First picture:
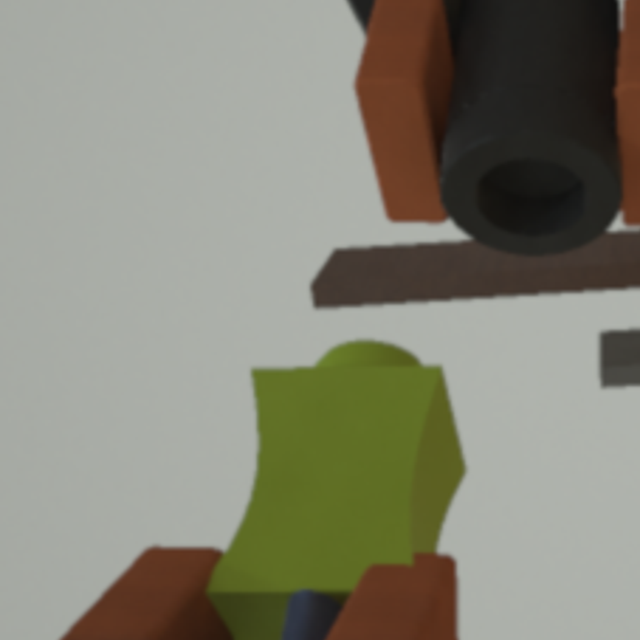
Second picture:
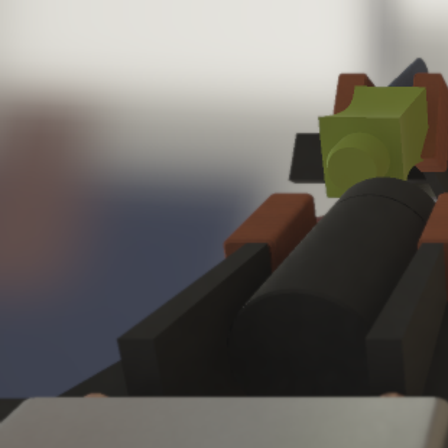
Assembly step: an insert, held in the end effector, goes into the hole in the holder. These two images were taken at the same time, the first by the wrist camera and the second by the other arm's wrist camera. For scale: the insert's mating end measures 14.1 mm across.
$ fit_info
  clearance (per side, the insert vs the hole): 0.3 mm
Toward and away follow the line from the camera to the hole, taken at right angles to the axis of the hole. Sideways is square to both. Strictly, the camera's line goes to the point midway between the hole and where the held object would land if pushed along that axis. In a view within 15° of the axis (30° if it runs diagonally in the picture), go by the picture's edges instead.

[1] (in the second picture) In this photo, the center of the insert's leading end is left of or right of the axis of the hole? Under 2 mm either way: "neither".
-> left
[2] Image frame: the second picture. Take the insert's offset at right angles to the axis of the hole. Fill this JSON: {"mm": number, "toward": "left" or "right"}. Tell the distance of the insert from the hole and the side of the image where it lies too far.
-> {"mm": 14.6, "toward": "left"}
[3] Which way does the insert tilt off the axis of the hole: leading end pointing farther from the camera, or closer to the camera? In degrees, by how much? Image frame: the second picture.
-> 0°
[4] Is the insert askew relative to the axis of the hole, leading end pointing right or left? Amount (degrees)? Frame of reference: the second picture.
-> 1° right
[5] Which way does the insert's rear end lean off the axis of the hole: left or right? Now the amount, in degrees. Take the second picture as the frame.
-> 1° left
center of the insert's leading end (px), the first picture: (373, 370)
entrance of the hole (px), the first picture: (531, 198)
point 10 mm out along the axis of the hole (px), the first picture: (528, 257)
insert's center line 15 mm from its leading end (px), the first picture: (355, 482)
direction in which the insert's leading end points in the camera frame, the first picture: [-0.01, -0.78, 0.63]
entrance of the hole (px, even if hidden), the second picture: (389, 229)
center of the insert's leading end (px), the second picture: (352, 170)
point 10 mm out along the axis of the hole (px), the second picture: (404, 207)
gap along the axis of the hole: 25.8 mm
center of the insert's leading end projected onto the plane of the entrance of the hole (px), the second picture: (304, 221)
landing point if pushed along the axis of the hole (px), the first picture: (396, 208)
